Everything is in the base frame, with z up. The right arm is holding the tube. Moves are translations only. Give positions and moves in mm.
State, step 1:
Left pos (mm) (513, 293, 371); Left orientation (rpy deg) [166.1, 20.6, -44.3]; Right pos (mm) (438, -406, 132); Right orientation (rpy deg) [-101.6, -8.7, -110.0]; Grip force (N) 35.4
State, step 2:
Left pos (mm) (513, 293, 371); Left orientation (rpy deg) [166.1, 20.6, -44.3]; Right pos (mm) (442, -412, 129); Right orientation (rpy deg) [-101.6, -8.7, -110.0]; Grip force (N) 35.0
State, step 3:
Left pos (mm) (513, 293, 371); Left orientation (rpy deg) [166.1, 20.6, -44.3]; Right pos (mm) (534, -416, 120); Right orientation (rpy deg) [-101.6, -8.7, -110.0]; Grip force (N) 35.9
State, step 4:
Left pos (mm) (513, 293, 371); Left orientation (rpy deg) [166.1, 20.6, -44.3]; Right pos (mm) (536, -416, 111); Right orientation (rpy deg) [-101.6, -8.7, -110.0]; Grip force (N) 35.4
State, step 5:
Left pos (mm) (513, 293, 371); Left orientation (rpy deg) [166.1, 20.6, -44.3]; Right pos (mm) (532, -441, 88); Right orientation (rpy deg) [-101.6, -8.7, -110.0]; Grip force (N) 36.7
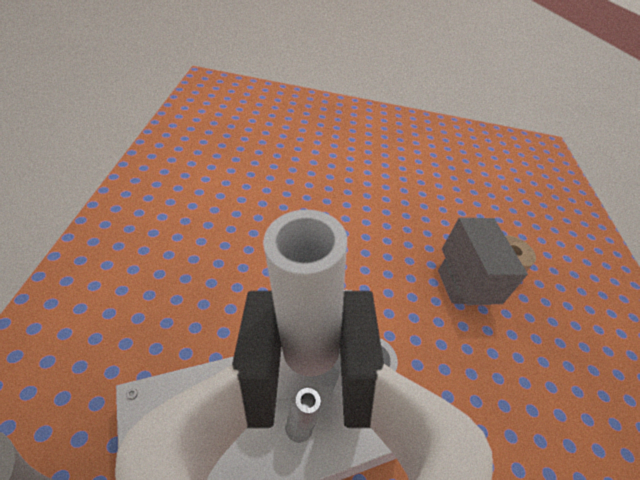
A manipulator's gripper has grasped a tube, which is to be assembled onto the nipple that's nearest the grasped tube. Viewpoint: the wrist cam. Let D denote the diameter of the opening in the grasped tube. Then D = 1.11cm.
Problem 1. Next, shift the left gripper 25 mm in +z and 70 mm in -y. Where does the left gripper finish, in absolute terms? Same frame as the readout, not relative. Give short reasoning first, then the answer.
Now at (513, 293, 371)
Move by (0, -70, 25)
x: 513 + 0 = 513
y: 293 - 70 = 223
z: 371 + 25 = 396
Final answer: (513, 223, 396)
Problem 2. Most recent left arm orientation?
[166.1, 20.6, -44.3]
